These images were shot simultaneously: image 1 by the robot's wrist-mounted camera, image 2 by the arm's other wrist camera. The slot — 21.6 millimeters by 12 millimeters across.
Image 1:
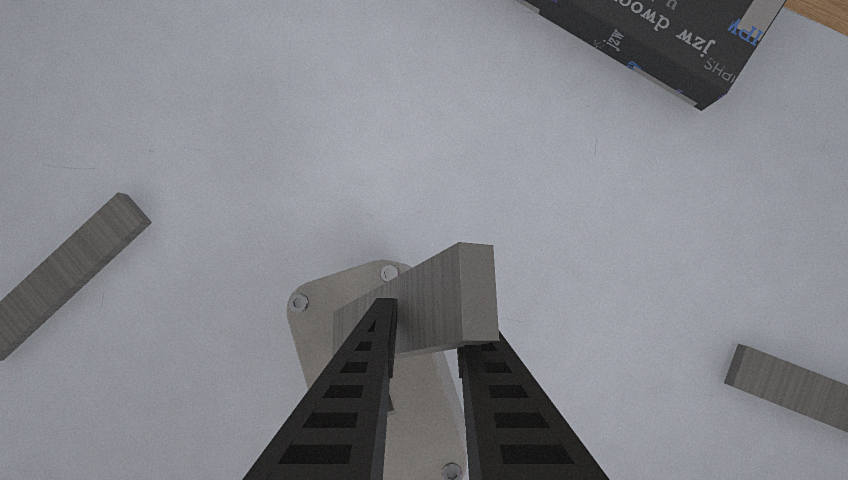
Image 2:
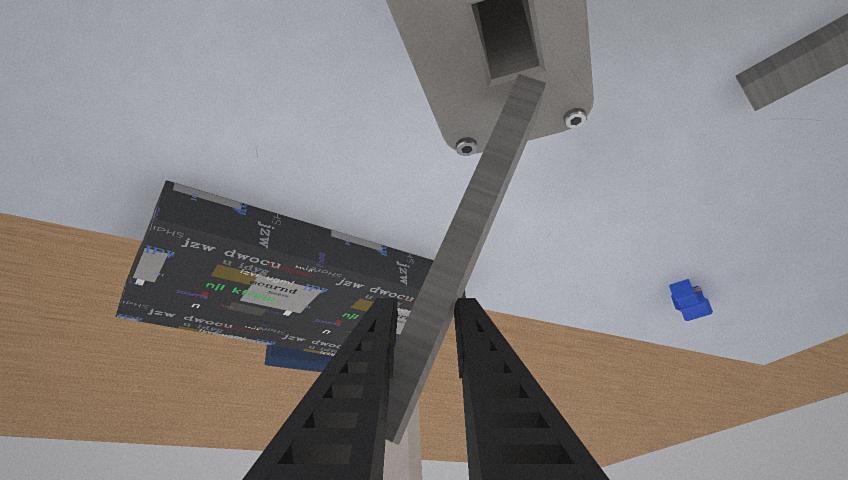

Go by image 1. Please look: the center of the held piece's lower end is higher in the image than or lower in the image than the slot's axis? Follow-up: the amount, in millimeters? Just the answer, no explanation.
13.9 mm higher

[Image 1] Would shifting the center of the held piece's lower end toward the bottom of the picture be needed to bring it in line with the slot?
yes

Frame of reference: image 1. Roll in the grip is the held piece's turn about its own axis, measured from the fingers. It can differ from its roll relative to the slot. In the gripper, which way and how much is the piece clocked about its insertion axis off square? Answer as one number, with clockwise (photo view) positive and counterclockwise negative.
-2°

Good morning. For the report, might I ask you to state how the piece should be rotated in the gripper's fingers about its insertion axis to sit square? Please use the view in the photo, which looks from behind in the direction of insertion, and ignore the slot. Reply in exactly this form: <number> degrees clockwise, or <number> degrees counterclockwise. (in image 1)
2 degrees clockwise

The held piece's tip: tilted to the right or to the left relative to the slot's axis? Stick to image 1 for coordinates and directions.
left

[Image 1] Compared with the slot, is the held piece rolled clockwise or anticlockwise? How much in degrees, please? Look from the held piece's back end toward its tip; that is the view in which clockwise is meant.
18° clockwise

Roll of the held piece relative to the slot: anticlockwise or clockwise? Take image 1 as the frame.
clockwise

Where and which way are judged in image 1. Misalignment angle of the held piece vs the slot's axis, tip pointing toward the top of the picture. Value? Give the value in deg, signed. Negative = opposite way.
-11

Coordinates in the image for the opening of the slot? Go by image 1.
x=365, y=382

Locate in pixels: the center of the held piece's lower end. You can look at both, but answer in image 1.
x=343, y=339

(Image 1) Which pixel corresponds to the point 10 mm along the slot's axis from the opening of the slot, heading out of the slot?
x=359, y=389

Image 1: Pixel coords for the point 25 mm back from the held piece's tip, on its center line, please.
x=368, y=330

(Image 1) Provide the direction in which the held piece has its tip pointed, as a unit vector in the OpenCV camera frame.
[-0.40, 0.26, 0.88]

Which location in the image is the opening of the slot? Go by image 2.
x=507, y=39

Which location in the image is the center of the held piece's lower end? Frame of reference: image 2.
x=527, y=99

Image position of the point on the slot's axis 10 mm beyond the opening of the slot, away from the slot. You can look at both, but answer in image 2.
x=514, y=68

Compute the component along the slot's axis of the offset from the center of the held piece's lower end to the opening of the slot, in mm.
4.6

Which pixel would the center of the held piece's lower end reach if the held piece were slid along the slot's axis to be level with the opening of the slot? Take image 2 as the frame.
x=524, y=86

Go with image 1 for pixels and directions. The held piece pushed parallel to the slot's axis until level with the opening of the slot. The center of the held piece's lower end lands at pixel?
x=346, y=337

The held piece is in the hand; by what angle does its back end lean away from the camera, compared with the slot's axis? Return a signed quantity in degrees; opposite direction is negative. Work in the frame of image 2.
3

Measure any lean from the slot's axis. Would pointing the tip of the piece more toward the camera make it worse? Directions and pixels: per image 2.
Yes
